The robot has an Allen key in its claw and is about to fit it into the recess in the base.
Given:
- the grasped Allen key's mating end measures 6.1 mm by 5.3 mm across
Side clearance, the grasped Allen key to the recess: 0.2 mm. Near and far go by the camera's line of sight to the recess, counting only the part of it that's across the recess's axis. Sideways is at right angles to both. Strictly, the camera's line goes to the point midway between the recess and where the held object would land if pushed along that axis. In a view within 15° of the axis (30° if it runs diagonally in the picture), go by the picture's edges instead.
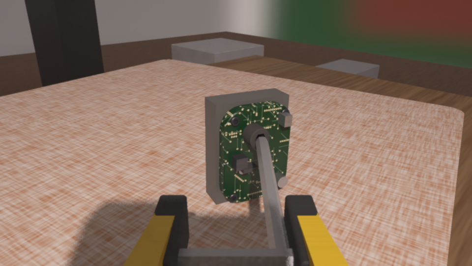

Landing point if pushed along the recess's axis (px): (260, 140)
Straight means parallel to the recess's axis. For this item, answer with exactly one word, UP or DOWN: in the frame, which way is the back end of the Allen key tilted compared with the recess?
DOWN
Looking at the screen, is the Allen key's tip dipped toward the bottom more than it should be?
No
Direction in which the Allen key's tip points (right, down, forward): [0.00, -0.40, 0.92]
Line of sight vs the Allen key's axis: 24°
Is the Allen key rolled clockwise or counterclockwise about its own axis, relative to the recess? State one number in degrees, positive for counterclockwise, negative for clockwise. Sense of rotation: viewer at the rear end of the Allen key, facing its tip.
+1
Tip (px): (261, 141)
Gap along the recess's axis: 1.4 mm
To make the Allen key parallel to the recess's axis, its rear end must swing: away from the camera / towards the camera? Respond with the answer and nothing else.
Away
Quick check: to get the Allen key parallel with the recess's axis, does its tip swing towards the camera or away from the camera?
Towards
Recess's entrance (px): (260, 139)
